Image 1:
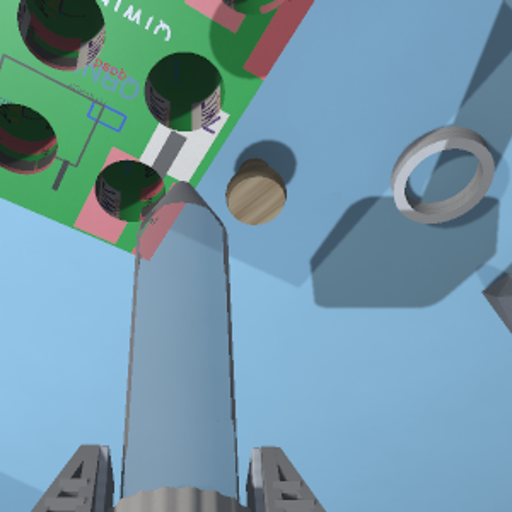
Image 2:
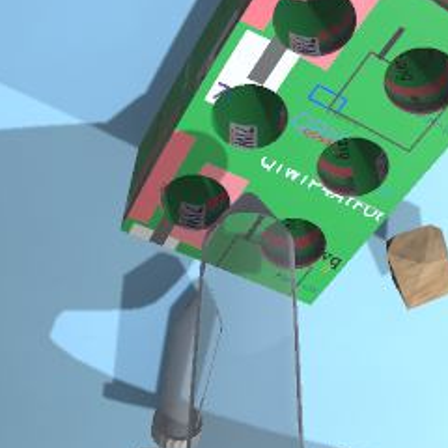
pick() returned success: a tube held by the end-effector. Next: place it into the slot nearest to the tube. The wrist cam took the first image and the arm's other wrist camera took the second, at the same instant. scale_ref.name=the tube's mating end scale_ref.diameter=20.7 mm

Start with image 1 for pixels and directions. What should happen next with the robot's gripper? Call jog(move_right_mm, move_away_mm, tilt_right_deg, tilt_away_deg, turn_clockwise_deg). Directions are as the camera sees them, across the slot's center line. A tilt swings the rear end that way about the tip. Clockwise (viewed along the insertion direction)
jog(0.2, -0.3, 0, 0, 0)
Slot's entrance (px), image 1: x=184, y=93
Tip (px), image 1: x=182, y=190
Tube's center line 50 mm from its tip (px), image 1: x=181, y=344
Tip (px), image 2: x=248, y=200
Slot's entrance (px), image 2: x=249, y=117
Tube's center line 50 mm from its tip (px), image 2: x=246, y=351
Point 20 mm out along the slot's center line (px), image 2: x=248, y=153
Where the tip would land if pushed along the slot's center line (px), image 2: x=250, y=116
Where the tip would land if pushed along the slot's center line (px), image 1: x=184, y=94
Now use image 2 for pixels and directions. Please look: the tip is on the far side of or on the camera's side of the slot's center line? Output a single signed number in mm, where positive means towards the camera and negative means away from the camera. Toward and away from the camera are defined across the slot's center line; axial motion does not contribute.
0.3
